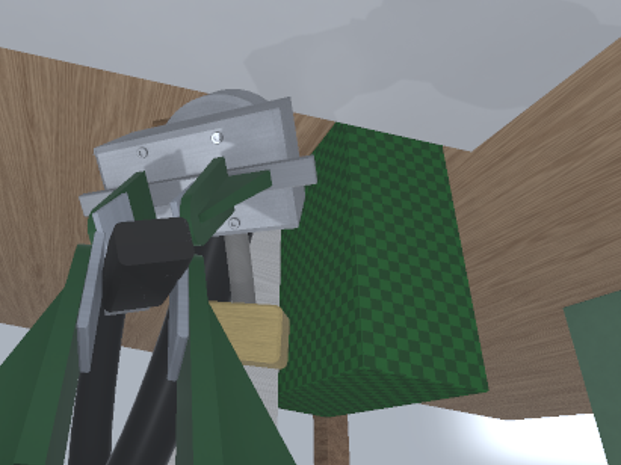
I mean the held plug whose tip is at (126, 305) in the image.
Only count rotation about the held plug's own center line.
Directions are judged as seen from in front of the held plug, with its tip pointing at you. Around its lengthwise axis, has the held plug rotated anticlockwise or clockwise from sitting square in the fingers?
clockwise
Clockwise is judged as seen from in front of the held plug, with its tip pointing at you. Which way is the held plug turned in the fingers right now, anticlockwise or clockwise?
clockwise
